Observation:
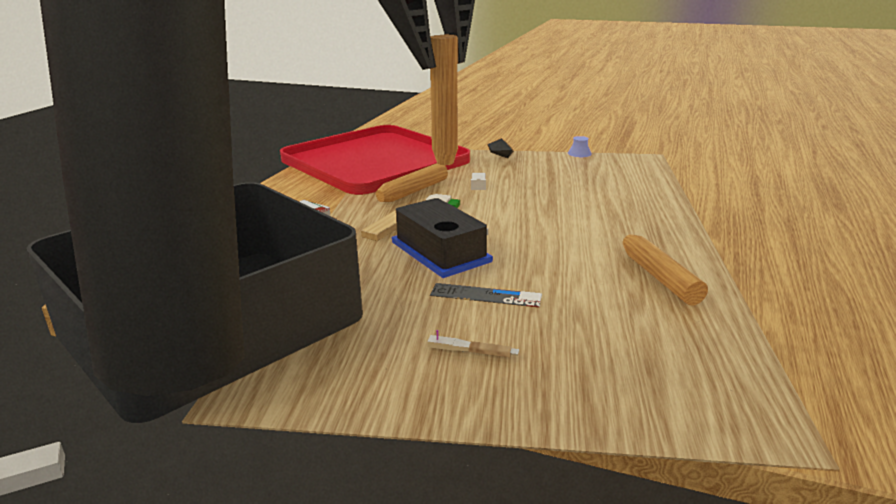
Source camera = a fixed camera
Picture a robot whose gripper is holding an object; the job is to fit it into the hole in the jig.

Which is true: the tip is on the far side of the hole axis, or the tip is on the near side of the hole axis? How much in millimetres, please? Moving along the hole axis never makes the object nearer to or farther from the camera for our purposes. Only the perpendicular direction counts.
0.0 mm
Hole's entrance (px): (446, 226)
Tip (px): (445, 162)
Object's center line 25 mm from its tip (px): (444, 131)
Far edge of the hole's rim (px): (446, 221)
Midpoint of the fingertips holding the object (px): (444, 66)
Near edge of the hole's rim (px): (446, 231)
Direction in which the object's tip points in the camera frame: [0.01, 0.90, 0.45]
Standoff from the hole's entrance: 54.0 mm
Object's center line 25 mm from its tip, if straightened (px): (444, 131)
